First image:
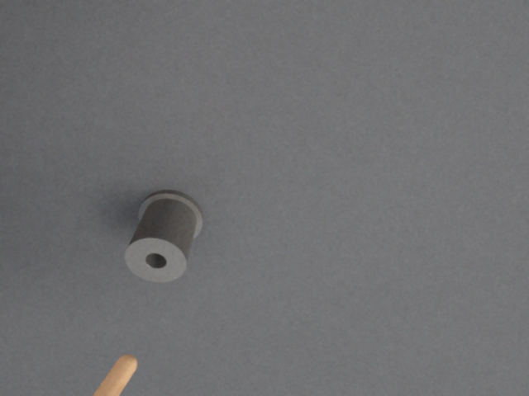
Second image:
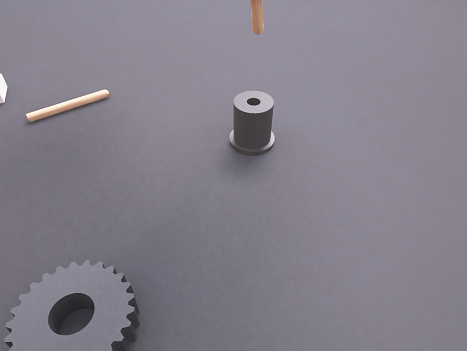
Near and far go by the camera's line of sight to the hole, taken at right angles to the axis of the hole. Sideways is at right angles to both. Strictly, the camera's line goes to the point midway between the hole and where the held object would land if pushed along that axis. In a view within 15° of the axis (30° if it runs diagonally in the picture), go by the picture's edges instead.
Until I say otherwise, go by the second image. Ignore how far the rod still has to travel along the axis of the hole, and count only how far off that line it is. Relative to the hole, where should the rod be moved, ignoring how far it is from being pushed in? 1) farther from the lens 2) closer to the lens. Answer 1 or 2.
2
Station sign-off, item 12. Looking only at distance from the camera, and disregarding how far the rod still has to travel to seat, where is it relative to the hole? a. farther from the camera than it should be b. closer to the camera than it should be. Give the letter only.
a
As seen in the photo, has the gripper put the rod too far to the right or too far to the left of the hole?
It has put it too far to the right.
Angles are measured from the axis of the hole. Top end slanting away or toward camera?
toward
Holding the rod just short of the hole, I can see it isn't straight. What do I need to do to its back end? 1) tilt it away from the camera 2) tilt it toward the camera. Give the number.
1
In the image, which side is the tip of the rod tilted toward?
Right
